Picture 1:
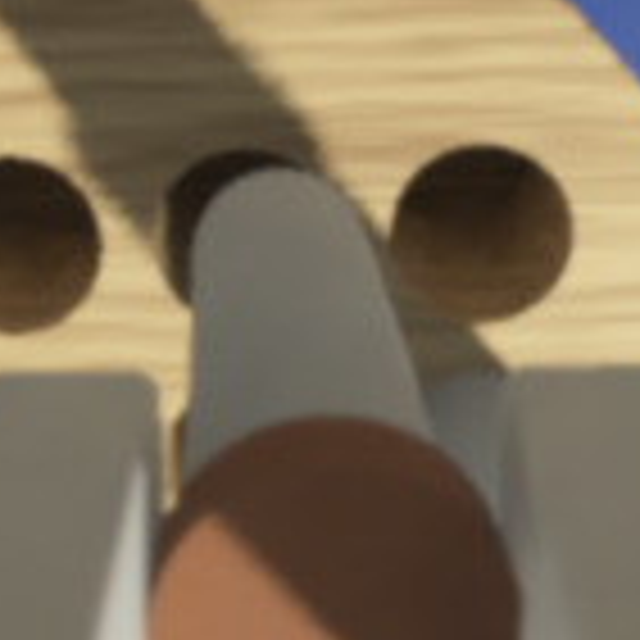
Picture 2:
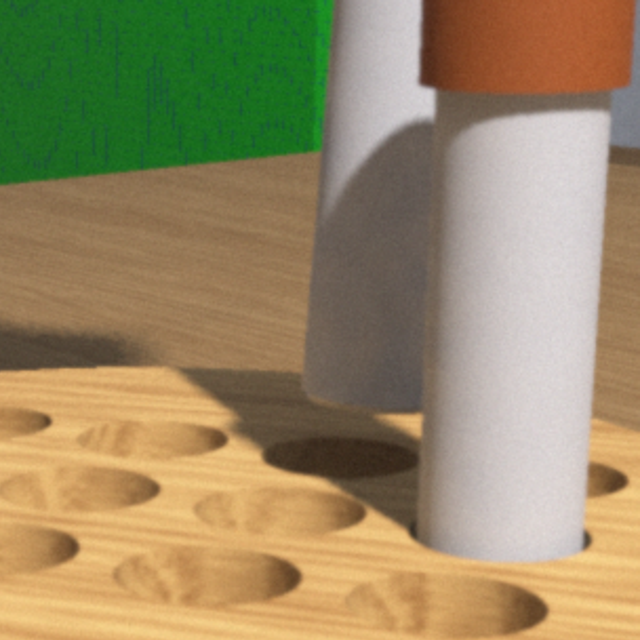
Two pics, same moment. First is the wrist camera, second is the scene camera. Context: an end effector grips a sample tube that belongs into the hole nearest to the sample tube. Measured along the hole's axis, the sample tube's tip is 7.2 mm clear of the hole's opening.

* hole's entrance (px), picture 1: (245, 240)
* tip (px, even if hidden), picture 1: (280, 253)
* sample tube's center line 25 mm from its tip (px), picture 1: (288, 313)
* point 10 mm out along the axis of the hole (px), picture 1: (242, 265)
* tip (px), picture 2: (372, 400)
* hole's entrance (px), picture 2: (339, 457)
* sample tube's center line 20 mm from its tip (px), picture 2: (388, 229)
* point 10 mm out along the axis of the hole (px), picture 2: (342, 374)
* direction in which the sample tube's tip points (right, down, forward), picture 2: [-0.04, 0.96, 0.27]
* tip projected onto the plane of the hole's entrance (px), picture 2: (370, 459)
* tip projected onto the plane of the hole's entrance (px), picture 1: (281, 235)
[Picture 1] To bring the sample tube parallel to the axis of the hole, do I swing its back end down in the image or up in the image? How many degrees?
2° down
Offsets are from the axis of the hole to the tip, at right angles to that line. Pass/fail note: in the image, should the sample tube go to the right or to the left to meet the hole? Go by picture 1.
To the left
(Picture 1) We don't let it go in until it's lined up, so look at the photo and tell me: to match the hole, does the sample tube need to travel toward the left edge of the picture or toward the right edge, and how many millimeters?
Toward the left edge, 4 mm
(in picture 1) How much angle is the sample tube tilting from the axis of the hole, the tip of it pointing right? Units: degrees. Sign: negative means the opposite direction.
-3
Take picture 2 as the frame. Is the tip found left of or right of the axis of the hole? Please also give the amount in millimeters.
4 mm right
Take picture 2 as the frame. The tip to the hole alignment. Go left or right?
left
